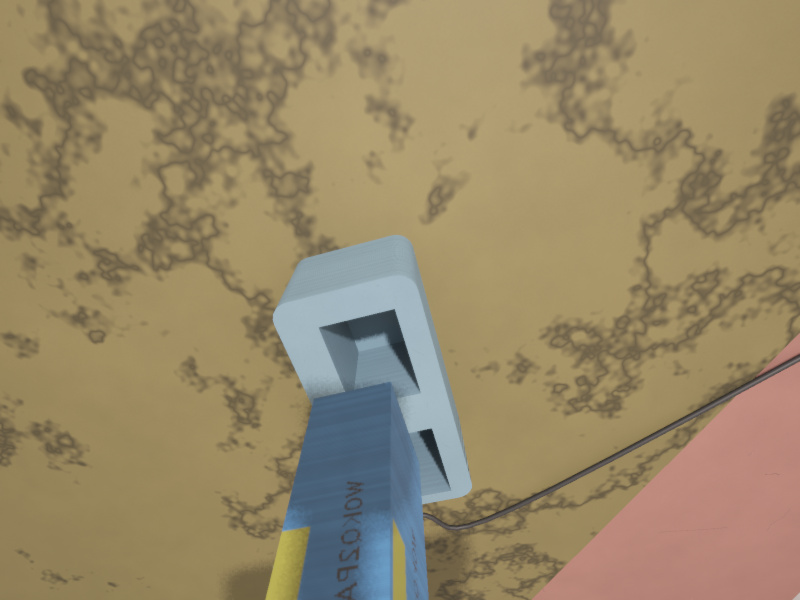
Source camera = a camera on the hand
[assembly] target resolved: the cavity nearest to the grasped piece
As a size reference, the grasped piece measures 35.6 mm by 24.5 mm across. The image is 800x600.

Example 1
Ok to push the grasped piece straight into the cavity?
Yes. It's lined up and straight, so guide it straight in.
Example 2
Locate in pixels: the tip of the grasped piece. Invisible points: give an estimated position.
(369, 430)
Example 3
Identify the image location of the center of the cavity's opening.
(371, 361)
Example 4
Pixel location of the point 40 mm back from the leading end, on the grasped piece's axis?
(361, 550)
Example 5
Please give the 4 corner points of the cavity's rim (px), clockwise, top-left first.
(318, 327), (394, 308), (421, 393), (351, 408)
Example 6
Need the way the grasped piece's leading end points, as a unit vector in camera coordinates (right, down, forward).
[0.00, -0.47, 0.88]
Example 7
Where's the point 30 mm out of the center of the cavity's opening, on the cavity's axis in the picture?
(368, 414)
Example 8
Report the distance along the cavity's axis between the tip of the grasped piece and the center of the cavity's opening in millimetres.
36.7 mm
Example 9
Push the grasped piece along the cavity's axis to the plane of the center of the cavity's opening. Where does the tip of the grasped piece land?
(373, 363)
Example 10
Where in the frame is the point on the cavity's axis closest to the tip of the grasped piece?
(367, 428)
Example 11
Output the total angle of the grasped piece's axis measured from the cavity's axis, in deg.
0°
